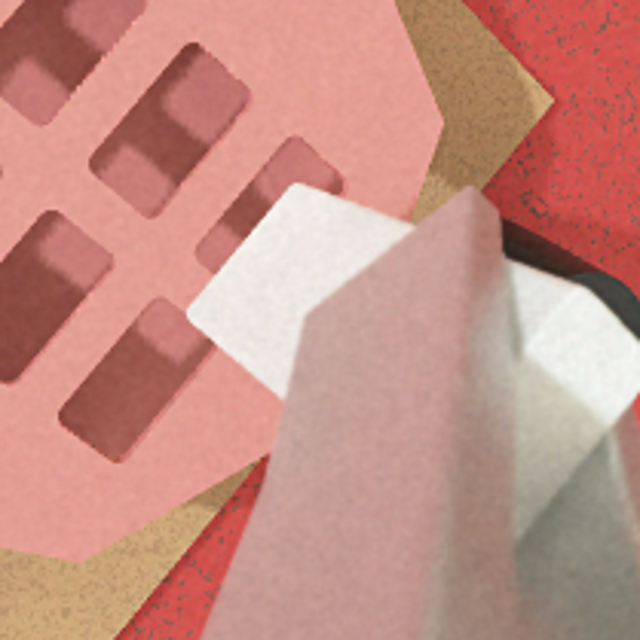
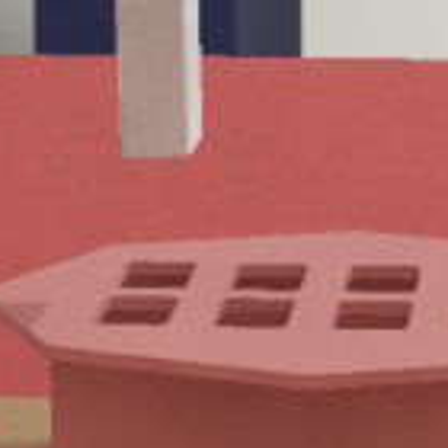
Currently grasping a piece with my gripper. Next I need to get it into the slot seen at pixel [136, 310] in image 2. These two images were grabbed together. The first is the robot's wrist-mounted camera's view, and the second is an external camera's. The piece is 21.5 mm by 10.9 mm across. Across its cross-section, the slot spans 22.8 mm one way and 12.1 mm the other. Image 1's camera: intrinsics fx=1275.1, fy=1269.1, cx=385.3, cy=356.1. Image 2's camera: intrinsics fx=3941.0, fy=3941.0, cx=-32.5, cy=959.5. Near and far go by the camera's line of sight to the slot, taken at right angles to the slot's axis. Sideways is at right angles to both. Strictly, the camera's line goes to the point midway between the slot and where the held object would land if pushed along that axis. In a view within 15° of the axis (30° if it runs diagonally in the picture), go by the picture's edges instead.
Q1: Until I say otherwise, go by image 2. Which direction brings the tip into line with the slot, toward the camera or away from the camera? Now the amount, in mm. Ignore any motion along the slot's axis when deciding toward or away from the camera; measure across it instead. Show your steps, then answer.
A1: Image 2: tip at (162, 147), slot at (136, 310)
Image 1: tip at (271, 273), slot at (272, 219)
Let g be the gap along the axis, d the offset away from image 2's camera, and s the offset to the right in image 2
s ≈ 4.1 mm
In image 2 it looks 25.6 mm out along the axis: 0.98 g + 0.2 d = 25.6
In image 1 it looks 6.2 mm across the axis (down is positive): 0.98 d - 0.21 s = 6.2
Solving: g = 24.7 mm, d = 7.2 mm
Answer: 7.2 mm toward

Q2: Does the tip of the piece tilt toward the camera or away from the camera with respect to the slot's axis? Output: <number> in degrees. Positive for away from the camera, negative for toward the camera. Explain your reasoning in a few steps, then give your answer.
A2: If it were straight, the piece would be seen about 81° from end-on
It's seen about 81° from end-on
Its back end leans 81 - 81 = 0°
Answer: 0

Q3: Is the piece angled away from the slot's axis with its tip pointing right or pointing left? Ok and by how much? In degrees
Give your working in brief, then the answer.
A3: Tip at (162, 147)
20 mm back along its center line: (157, 20)
If it were straight, that would be at (163, 20)
The difference has a component of 5.7 px left
At about 6.34 px/mm, that's 5.7 / 6.34 = 0.9 mm
Its back end leans asin(0.9 / 20) = 3° that way, so its tip points right
Answer: 3° right

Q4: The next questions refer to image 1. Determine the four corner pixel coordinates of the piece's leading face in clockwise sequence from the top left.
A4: (296, 178), (357, 234), (246, 367), (181, 314)

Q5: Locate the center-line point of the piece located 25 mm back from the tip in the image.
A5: (346, 318)

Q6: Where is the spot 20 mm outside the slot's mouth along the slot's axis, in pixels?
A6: (317, 237)

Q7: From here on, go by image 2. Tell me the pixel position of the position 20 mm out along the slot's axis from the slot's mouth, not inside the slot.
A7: (136, 185)

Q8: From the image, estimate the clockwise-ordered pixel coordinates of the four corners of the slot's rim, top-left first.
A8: (107, 295), (181, 297), (166, 325), (89, 324)

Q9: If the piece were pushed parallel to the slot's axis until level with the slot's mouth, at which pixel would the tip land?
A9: (161, 301)

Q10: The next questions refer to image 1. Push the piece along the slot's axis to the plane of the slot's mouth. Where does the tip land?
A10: (221, 246)
